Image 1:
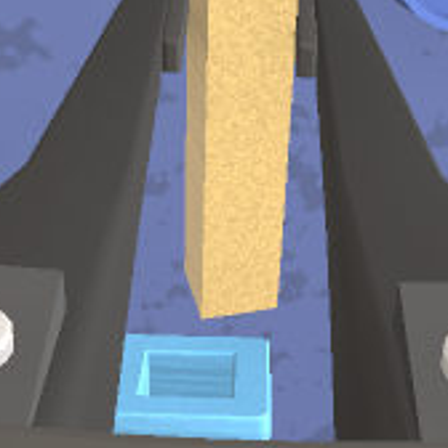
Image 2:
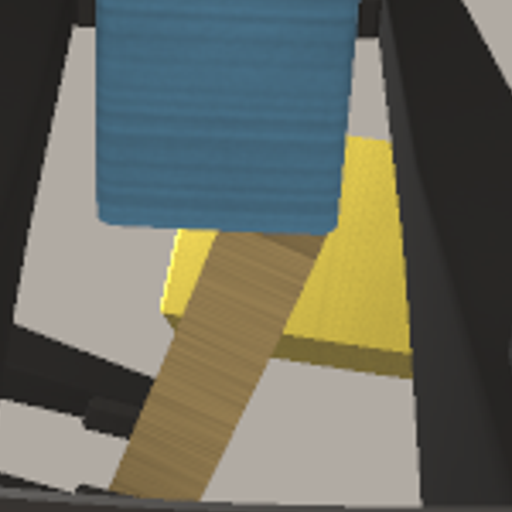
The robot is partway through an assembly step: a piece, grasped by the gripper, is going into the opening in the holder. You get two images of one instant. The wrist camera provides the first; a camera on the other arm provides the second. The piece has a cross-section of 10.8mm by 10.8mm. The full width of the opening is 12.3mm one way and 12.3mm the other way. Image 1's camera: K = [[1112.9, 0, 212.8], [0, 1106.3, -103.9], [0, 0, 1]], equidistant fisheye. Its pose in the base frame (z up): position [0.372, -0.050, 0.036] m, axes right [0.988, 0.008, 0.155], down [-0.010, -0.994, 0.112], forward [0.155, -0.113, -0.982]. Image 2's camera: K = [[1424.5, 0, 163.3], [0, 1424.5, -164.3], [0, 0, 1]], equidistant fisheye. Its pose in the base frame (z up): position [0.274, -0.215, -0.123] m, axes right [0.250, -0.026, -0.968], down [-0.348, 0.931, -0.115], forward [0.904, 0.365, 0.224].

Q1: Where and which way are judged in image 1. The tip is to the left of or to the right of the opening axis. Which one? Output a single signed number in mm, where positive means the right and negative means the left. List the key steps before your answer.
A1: Tip at (229, 290), opening at (188, 372)
Gap along the axis ≈ 10.0 mm
Pushed straight in, it lands at (228, 350)
Its miss has a component of 40.6 px to the right
Scale that way ≈ 7.01 px/mm
Offset = 40.6 / 7.01 = 5.8 mm
So: 5.8
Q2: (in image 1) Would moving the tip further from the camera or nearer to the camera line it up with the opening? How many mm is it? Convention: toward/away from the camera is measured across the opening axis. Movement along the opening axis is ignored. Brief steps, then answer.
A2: Image 1: tip at (229, 290), opening at (188, 372)
Image 2: tip at (281, 215), opening at (219, 165)
Let g be the gap along the axis, d the offset away from image 1's camera, and s the offset to the right in image 1
s ≈ 5.8 mm
In image 1 it looks 12.0 mm out along the axis: 0.86 g + 0.51 d - 0.01 s = 12.0
In image 2 it looks 6.9 mm across the axis (right is positive): 1.0 d + 0.04 s = 6.9
Solving: g = 10.1 mm, d = 6.7 mm
So: 6.7 mm nearer
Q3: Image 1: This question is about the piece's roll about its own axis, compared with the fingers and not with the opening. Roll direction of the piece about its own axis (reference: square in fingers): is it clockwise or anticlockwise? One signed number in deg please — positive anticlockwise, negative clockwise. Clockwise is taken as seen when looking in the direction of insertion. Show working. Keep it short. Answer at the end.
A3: Across its tip, its midline runs from (192, 295) to (266, 285)
Square in the fingers, that would run from (191, 289) to (267, 291)
So it's rolled about 16° anticlockwise
So: 16
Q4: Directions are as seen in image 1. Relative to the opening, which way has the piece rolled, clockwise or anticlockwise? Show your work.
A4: Across its tip, its midline runs from (192, 295) to (266, 285)
Matched to the opening, that would run from (191, 289) to (267, 291)
So it's rolled about 16° anticlockwise
So: Anticlockwise
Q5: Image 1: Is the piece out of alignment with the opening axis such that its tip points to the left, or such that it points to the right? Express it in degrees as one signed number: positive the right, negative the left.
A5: -1
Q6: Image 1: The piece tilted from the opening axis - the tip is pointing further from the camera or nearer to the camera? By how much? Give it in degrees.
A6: 15 deg further
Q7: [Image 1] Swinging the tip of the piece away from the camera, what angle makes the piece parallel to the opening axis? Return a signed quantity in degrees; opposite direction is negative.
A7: -15
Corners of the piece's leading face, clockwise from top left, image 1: (184, 272), (256, 262), (276, 309), (201, 320)
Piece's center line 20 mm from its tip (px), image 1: (234, 179)
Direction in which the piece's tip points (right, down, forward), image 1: [-0.02, 0.93, 0.37]
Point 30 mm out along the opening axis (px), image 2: (208, 381)
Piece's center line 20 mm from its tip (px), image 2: (225, 342)
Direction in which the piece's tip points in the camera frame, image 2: [0.28, -0.88, -0.39]
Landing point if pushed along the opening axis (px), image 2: (287, 138)
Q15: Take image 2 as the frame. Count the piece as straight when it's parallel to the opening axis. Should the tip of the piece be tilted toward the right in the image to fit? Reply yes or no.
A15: no
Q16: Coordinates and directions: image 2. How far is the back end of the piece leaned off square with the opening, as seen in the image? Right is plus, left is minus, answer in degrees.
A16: -15°
